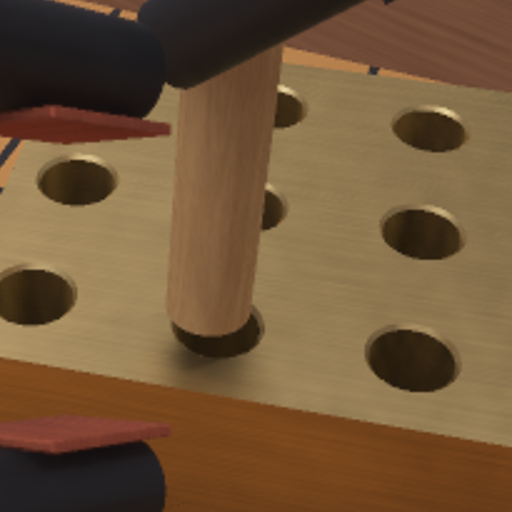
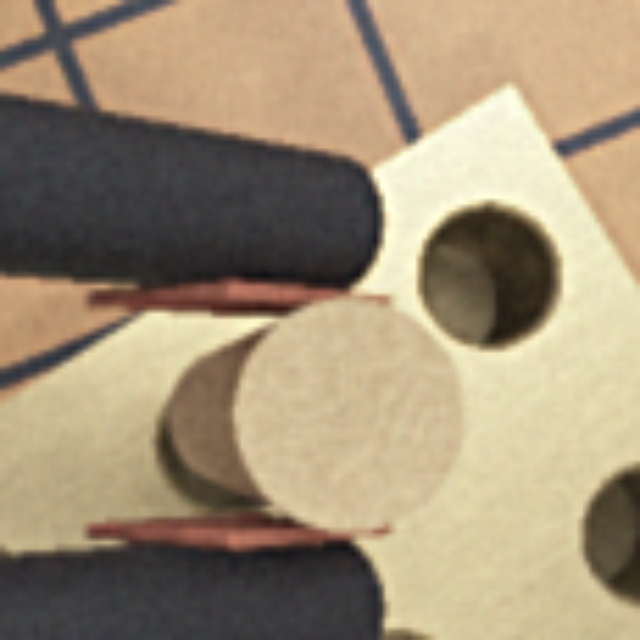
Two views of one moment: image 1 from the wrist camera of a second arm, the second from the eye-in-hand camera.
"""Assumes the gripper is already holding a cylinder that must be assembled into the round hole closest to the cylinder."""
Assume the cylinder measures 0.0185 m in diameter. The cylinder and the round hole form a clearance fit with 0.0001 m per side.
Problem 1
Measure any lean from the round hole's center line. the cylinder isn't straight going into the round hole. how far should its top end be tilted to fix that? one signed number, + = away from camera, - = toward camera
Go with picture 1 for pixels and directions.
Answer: -2°
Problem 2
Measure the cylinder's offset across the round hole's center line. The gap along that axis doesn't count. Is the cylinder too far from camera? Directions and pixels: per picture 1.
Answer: No
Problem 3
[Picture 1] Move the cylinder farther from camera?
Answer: Yes
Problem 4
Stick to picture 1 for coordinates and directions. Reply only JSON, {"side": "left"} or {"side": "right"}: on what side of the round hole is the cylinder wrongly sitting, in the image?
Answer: {"side": "left"}
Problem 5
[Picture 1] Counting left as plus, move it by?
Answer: -2.4 mm
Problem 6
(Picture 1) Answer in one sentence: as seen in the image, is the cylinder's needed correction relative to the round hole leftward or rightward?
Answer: Its needed correction is rightward.
